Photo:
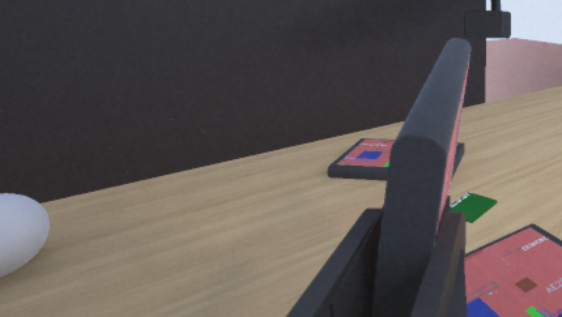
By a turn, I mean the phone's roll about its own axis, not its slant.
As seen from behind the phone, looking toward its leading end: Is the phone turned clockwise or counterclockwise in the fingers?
Clockwise

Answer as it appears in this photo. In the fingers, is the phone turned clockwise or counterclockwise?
Clockwise

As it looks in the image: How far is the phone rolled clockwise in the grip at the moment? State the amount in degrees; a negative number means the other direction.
8

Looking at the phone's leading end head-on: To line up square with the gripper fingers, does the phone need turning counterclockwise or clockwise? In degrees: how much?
8° clockwise
